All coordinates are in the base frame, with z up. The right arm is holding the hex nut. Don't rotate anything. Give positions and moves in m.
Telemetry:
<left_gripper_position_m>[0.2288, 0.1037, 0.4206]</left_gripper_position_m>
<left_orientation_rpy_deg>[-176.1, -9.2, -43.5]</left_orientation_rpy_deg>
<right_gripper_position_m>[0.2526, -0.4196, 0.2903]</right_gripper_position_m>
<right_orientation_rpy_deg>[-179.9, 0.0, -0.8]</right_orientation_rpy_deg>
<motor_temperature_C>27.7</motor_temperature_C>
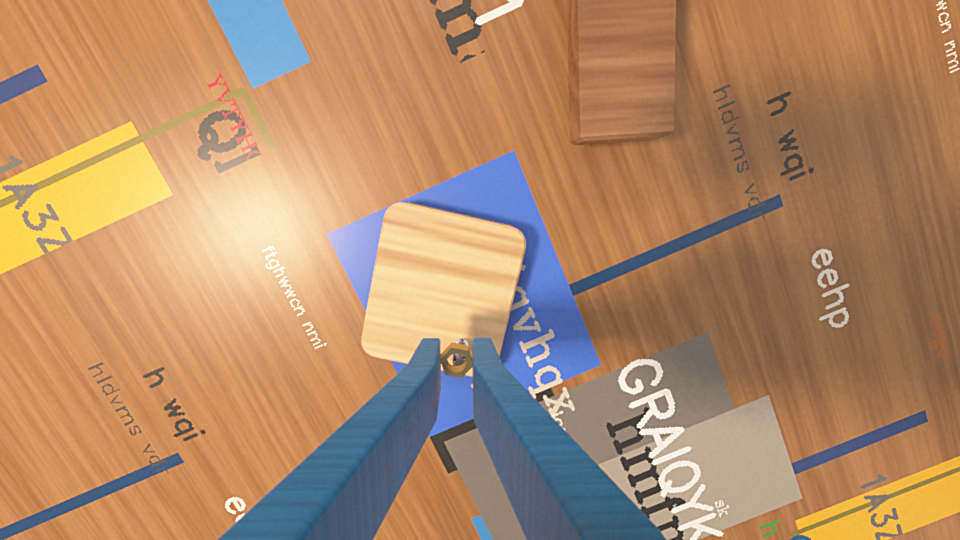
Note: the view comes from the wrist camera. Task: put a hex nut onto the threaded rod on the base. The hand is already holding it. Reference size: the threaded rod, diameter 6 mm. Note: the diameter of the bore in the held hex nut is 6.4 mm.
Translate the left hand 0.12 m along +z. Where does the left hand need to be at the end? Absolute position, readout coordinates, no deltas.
[0.2288, 0.1037, 0.5406]
